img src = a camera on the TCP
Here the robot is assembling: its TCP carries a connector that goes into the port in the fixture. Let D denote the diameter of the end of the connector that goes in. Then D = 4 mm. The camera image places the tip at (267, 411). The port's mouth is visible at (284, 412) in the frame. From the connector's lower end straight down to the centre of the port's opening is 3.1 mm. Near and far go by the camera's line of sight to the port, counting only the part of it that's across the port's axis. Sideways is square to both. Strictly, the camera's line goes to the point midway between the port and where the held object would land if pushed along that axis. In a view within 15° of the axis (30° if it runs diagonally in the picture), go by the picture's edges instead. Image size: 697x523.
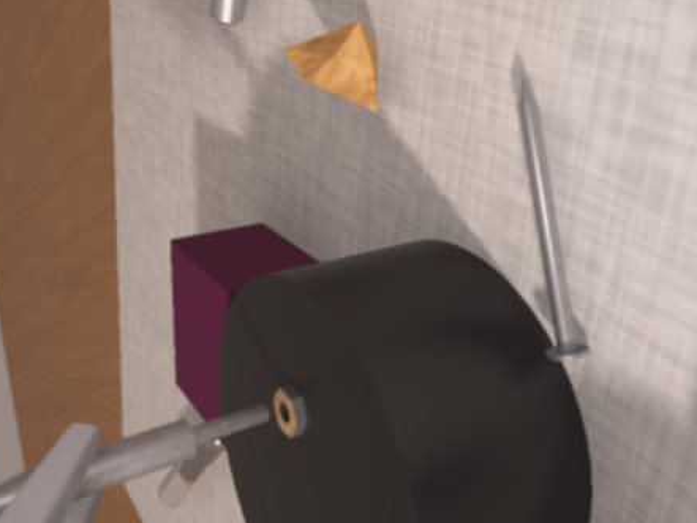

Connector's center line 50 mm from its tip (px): (18, 496)
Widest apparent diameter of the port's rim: 22 px
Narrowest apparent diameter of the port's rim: 9 px
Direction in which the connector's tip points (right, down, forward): [0.80, -0.13, 0.58]
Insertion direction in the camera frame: [0.80, -0.13, 0.58]
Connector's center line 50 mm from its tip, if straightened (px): (18, 496)
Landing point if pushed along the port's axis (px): (280, 406)
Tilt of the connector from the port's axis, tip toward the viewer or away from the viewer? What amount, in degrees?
0 degrees
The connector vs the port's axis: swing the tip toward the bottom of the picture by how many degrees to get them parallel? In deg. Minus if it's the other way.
0
